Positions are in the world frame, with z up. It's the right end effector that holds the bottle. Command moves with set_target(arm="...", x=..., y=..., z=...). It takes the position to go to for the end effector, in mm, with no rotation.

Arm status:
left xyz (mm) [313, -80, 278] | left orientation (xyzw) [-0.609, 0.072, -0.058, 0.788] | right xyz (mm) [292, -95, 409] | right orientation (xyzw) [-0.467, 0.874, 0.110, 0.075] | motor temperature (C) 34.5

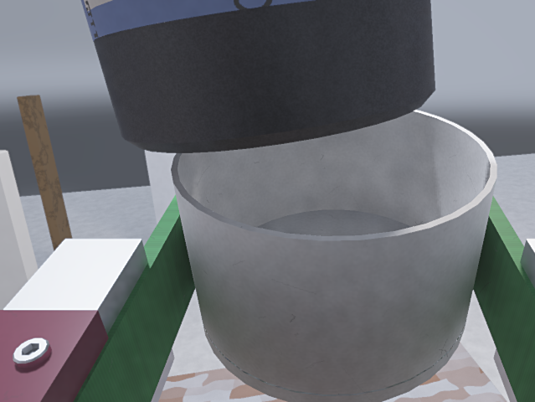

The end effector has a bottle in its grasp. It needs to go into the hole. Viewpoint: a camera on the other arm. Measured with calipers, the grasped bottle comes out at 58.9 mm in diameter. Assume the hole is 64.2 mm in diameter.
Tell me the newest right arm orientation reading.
[-0.467, 0.874, 0.110, 0.075]
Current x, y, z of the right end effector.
[292, -95, 409]
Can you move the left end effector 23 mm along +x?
set_target(arm="left", x=336, y=-80, z=278)
